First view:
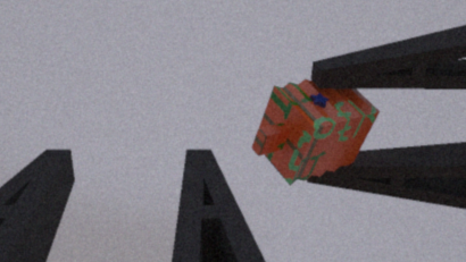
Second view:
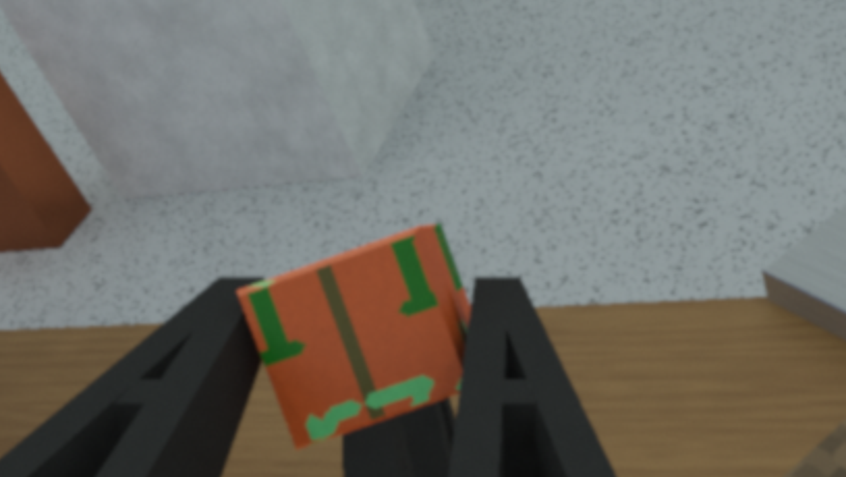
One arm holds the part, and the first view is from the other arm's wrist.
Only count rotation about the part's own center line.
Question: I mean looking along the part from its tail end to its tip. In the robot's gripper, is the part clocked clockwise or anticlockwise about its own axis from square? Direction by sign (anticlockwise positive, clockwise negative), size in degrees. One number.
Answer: 19
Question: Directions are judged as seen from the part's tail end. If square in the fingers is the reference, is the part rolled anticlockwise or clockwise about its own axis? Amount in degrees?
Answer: 19 degrees anticlockwise
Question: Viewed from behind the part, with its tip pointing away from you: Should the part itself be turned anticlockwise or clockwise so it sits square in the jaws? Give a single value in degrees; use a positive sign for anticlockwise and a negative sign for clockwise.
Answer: -19
